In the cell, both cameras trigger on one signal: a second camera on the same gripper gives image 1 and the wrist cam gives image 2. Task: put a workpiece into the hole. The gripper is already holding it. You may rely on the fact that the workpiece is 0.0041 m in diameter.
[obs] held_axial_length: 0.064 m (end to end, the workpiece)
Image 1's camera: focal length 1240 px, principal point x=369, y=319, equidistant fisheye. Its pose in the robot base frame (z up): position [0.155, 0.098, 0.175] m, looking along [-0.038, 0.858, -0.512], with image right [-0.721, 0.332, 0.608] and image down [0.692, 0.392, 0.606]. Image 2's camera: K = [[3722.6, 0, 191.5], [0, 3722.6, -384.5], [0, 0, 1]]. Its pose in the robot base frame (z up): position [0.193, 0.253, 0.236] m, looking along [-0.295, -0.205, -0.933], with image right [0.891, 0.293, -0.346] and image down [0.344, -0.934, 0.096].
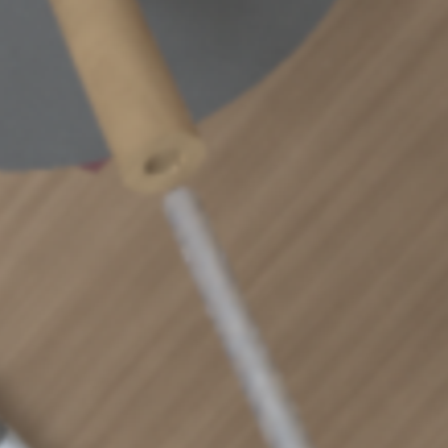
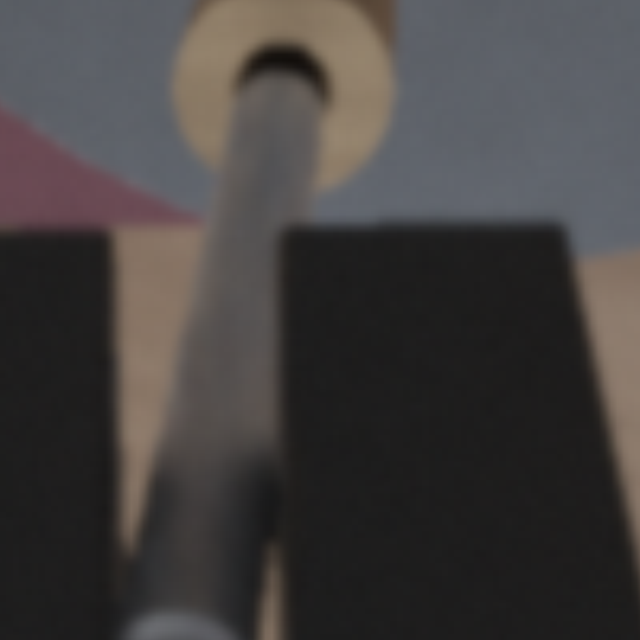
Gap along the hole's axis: 5.0 mm

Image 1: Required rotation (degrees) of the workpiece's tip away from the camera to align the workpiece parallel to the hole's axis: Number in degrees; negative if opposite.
0
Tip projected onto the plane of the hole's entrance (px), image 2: x=282, y=90
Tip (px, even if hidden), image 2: x=278, y=116
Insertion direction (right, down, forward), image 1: [-0.42, -0.80, 0.42]
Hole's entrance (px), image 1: x=163, y=163
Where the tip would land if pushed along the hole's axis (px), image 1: x=163, y=163
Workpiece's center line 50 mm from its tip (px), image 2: x=210, y=507
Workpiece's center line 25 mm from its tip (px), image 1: x=264, y=388
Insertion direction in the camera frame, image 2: [0.06, -0.10, 0.99]
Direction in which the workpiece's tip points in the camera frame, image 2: [0.06, -0.10, 0.99]
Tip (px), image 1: x=178, y=197
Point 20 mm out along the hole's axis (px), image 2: x=262, y=204
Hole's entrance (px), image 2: x=282, y=88
